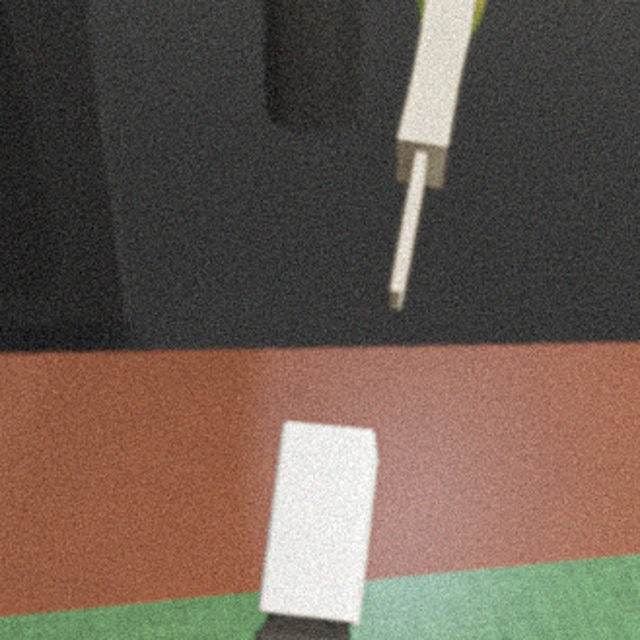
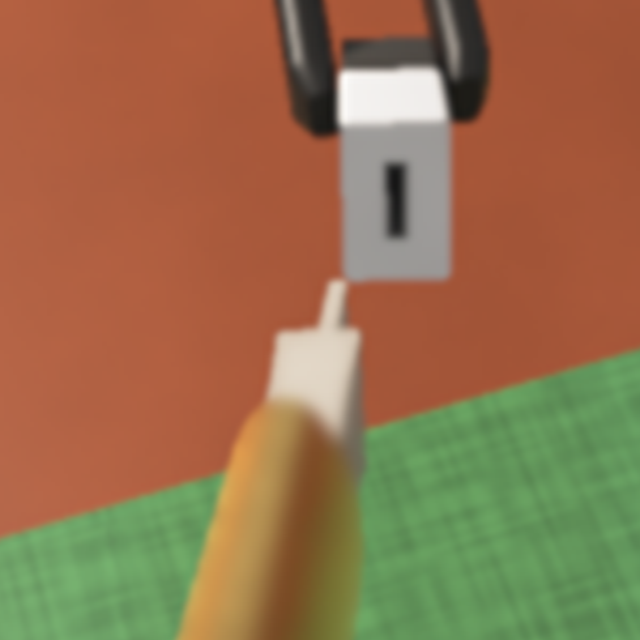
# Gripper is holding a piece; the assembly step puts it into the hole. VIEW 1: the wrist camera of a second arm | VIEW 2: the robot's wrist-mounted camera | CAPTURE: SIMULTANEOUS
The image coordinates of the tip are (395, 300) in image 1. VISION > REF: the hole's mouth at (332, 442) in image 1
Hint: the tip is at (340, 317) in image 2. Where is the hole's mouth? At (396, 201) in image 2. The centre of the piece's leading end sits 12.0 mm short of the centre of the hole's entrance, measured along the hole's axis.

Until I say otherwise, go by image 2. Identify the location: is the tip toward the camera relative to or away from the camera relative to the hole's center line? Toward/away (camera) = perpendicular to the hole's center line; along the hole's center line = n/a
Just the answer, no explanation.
Away
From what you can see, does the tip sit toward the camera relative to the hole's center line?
No
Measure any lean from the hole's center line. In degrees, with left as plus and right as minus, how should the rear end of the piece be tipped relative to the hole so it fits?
-4°
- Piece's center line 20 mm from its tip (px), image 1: (439, 66)
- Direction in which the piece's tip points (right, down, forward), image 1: [-0.18, 0.96, -0.19]
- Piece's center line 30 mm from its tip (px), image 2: (284, 582)
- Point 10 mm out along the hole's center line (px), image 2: (401, 254)
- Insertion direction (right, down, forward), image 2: [-0.02, -0.34, 0.94]
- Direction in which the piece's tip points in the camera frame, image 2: [0.04, -0.34, 0.94]
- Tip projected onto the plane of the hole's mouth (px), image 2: (340, 247)
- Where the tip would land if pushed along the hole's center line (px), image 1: (378, 454)
